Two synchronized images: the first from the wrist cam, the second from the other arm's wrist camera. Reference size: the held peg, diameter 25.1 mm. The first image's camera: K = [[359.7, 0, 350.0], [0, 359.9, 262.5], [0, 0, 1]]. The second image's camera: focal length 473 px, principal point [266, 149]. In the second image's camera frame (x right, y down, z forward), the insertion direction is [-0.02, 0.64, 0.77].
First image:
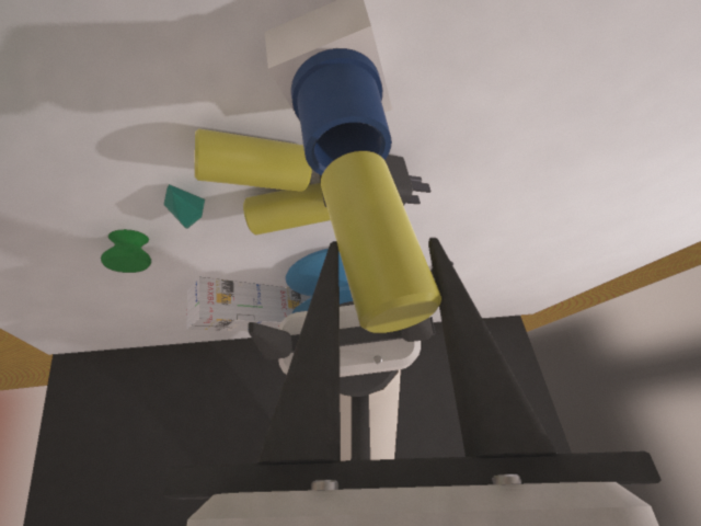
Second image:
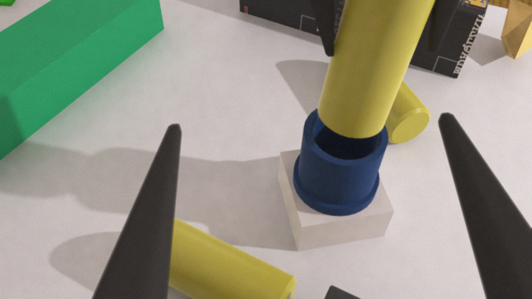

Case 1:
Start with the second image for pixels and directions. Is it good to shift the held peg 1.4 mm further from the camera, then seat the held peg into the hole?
Not yet. Tilt the held peg's rear end 4° to the left and 6° nearer to the camera, pivoting on its tip. Then make that move, and slide it straight in.
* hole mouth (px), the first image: [348, 151]
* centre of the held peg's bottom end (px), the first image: [353, 174]
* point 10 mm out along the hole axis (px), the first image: [353, 172]
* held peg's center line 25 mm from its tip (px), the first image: [371, 229]
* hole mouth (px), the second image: [345, 132]
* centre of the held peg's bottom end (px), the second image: [350, 117]
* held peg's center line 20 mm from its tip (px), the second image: [364, 74]
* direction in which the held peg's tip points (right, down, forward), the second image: [-0.12, 0.69, 0.72]
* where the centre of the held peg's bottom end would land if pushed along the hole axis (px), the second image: [345, 135]
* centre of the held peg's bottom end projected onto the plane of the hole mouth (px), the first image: [348, 153]
